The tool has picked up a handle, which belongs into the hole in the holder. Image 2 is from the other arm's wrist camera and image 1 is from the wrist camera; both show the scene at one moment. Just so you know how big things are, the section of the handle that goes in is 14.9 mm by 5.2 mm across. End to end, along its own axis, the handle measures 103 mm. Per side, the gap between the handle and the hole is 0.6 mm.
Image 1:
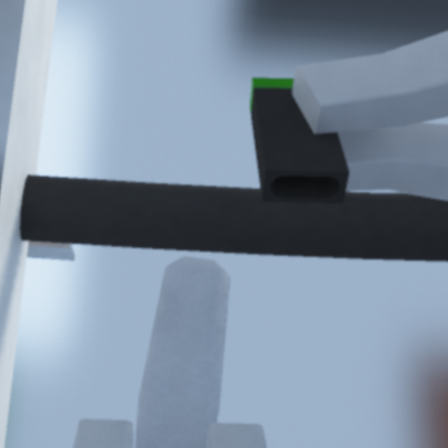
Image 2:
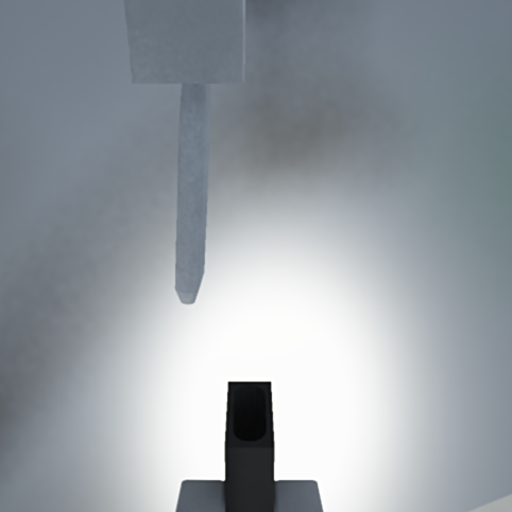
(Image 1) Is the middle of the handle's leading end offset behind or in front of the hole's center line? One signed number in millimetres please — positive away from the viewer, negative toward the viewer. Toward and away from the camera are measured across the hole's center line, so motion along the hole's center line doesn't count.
9.3

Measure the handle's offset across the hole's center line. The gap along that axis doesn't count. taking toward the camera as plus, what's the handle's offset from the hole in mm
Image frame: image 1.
-9.3 mm

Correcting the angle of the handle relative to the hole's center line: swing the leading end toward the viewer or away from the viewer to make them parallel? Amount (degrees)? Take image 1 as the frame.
Toward, 5°

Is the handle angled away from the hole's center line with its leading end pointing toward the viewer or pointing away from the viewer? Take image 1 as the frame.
Away

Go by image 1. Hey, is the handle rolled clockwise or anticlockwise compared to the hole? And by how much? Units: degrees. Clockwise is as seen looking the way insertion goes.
Clockwise, 2°

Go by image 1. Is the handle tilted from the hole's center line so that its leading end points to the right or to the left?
Right

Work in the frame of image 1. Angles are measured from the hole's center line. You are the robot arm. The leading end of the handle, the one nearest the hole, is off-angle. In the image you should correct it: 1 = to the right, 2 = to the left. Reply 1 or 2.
2
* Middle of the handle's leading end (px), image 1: [198, 263]
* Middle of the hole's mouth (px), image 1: [305, 187]
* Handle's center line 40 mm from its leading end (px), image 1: [177, 412]
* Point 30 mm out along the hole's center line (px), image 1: [326, 285]
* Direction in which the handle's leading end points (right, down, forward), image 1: [0.14, -0.51, 0.85]
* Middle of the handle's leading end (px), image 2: [189, 296]
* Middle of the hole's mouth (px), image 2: [249, 411]
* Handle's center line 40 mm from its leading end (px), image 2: [195, 113]
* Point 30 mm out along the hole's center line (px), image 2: [249, 275]
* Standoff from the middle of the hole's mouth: 11.9 mm
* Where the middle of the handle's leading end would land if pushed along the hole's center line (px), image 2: [191, 340]
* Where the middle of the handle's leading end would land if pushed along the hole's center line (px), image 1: [198, 227]
